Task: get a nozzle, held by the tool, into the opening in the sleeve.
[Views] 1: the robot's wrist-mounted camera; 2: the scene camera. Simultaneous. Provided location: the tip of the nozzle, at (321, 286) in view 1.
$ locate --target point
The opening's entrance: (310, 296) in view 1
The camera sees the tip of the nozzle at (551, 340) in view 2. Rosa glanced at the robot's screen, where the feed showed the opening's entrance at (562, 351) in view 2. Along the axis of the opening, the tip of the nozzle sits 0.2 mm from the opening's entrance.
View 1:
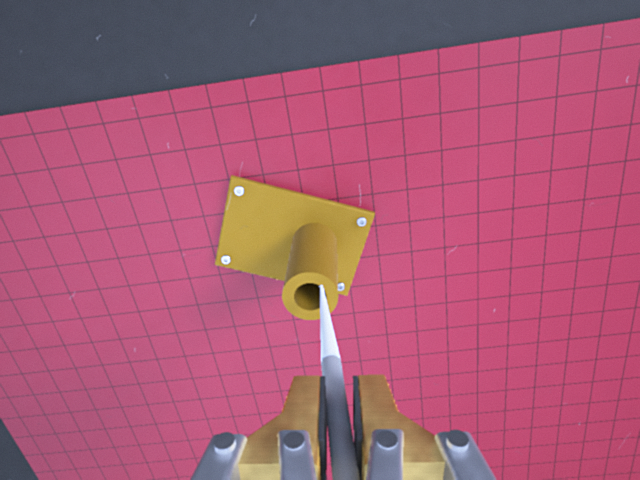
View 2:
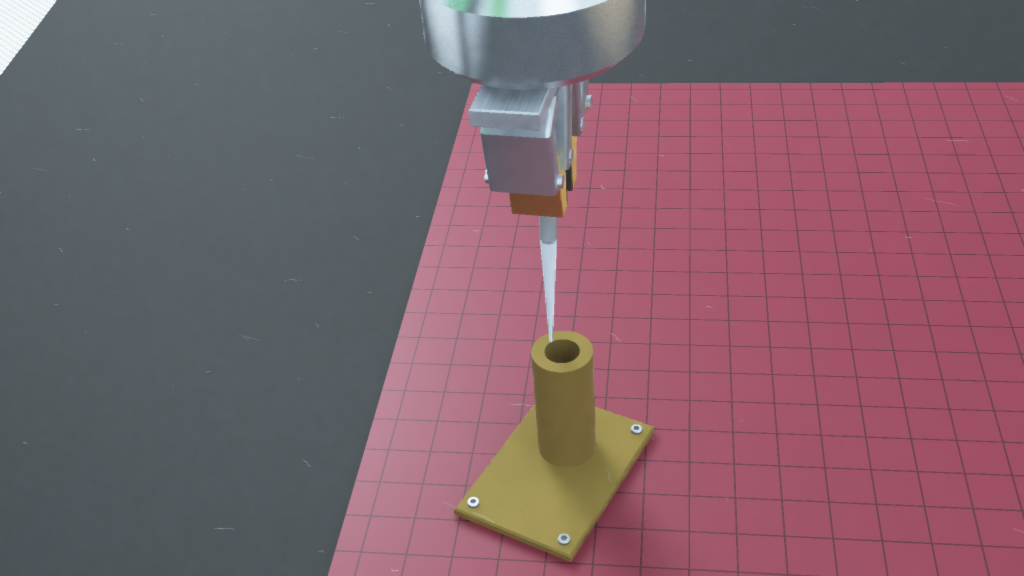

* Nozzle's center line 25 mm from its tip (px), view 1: (326, 323)
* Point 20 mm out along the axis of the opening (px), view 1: (307, 326)
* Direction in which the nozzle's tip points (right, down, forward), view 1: [-0.08, -0.43, 0.90]
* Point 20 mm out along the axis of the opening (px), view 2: (559, 309)
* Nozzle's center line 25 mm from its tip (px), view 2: (549, 285)
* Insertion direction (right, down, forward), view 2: [0.07, 0.78, 0.63]
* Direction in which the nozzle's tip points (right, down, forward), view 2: [0.04, 0.83, 0.56]
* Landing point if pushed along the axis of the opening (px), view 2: (551, 341)
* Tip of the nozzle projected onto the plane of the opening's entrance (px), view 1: (321, 285)

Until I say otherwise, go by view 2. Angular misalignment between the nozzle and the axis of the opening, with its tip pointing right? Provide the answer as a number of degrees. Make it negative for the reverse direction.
-2

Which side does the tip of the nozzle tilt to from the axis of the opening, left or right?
Left

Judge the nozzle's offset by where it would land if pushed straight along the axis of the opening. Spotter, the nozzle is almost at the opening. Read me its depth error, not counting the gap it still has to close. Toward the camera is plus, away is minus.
-6 mm

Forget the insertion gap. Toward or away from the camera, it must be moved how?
Toward the camera

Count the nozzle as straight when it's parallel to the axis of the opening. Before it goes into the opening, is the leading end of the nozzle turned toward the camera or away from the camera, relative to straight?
toward

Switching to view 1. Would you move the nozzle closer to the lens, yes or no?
No

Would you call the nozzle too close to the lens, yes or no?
Yes
